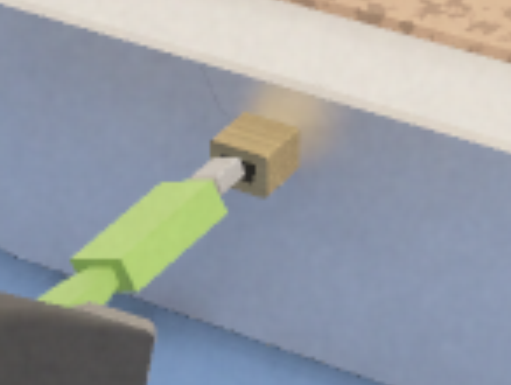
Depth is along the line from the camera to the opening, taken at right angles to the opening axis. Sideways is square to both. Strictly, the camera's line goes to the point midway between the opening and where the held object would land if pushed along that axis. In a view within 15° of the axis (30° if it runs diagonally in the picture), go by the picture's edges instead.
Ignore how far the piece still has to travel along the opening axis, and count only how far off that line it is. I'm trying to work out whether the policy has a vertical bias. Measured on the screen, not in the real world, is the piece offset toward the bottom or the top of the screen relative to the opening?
Top

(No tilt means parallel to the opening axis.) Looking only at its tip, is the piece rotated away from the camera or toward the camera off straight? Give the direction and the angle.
Toward the camera, 9°

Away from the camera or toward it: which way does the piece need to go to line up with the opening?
away

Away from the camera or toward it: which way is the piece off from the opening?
toward

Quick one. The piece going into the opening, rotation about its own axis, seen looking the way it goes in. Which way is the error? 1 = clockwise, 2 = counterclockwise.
2

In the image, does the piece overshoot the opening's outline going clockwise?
No.

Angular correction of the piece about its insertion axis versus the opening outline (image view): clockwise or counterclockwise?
clockwise
